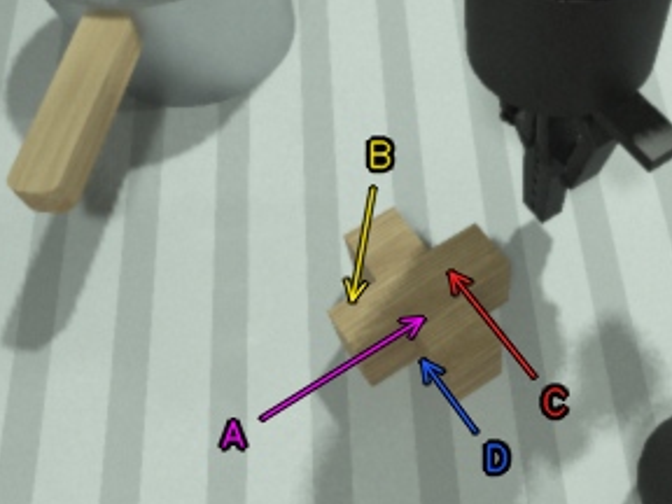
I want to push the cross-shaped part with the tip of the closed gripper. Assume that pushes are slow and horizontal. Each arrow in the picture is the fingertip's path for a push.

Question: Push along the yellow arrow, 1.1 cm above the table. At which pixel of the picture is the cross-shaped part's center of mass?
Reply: (423, 305)

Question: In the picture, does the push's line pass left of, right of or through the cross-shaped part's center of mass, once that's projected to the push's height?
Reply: Left of it

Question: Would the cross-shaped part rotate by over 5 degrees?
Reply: Yes.
